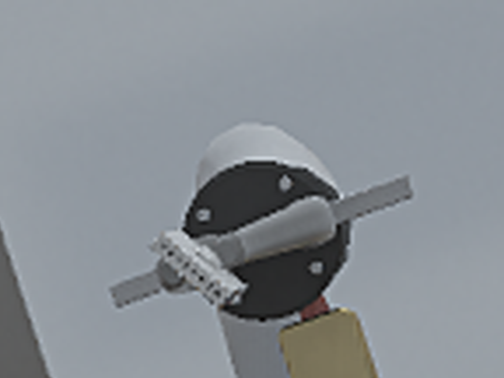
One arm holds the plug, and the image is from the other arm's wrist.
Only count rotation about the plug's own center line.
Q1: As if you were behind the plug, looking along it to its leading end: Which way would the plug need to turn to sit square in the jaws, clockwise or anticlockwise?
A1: Anticlockwise
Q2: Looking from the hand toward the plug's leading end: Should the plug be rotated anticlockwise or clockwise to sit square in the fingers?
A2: Anticlockwise
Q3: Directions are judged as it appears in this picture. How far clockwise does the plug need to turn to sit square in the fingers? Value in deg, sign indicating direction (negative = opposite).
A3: 29
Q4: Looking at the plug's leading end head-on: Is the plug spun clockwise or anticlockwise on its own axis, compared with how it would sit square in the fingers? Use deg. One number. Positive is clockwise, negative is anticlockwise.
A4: -29
